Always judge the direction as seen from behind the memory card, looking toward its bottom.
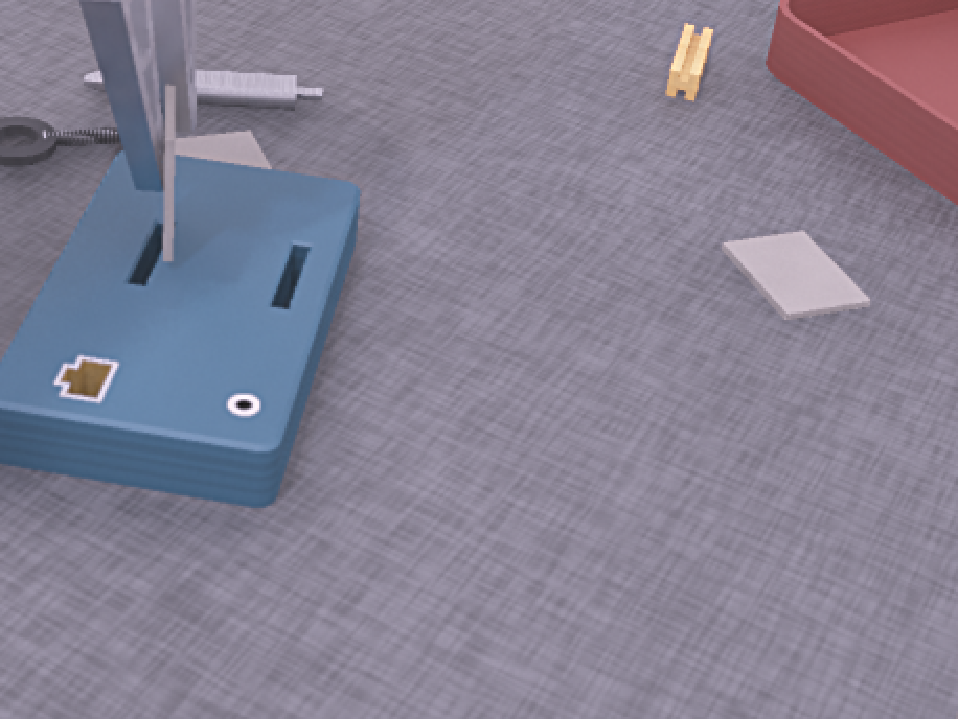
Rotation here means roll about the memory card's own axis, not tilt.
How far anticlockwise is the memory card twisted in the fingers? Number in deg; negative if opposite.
15.5
